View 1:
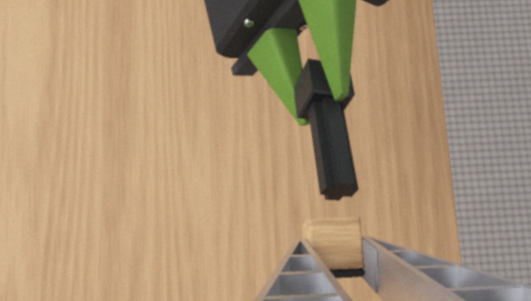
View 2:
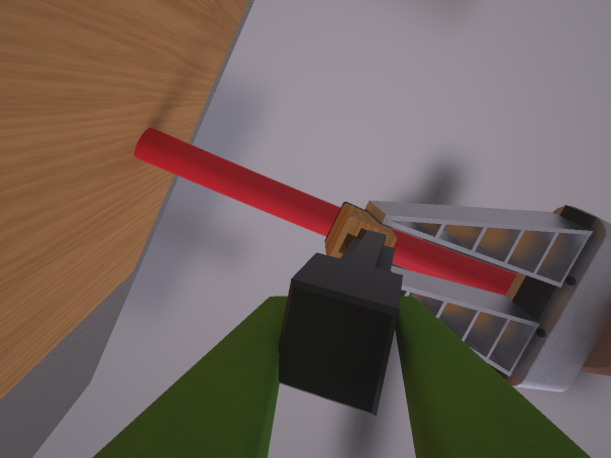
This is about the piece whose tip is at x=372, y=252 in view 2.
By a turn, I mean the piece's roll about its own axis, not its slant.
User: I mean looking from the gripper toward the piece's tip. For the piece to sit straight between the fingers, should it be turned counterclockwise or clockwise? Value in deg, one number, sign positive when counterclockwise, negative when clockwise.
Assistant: +11
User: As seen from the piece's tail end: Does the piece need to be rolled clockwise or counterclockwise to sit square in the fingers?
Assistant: Counterclockwise
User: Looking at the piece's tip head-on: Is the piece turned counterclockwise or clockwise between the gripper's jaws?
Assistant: Counterclockwise
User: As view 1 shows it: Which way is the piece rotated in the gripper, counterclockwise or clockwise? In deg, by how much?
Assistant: 11° counterclockwise
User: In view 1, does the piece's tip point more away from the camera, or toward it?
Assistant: Toward
